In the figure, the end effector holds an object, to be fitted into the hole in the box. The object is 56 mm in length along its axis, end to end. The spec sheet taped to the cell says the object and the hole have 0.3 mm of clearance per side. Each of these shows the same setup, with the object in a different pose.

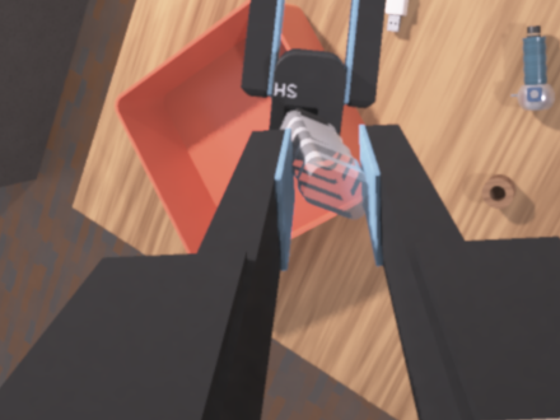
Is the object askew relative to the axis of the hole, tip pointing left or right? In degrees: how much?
left, 8°

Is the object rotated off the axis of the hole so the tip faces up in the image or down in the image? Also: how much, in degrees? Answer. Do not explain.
up, 1°

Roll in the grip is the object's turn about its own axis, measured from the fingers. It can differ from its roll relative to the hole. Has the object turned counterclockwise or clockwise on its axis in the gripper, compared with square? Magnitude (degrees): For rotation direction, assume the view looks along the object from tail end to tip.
clockwise, 27°

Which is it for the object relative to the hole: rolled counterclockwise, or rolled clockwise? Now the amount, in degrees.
clockwise, 18°

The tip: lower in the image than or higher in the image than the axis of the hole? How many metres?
lower, 0.0003 m

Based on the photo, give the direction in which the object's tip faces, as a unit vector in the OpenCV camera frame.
[-0.16, -0.25, 0.96]

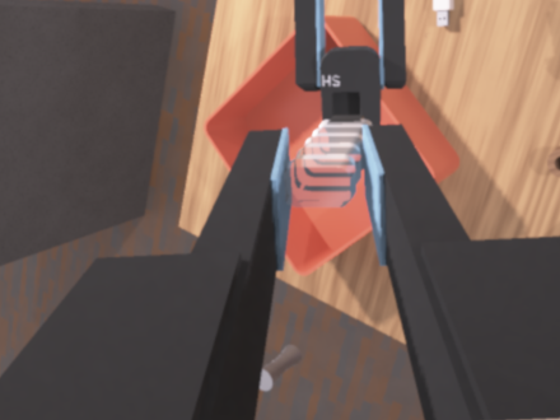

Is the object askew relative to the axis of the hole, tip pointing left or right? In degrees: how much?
right, 3°

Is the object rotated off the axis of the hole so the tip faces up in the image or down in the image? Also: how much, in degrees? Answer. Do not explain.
0°

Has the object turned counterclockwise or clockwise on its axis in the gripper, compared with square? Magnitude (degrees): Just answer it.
0°

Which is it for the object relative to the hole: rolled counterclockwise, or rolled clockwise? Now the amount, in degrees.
0°

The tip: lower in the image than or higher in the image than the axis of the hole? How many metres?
higher, 0.0008 m

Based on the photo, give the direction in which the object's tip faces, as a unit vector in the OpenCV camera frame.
[0.15, -0.21, 0.97]
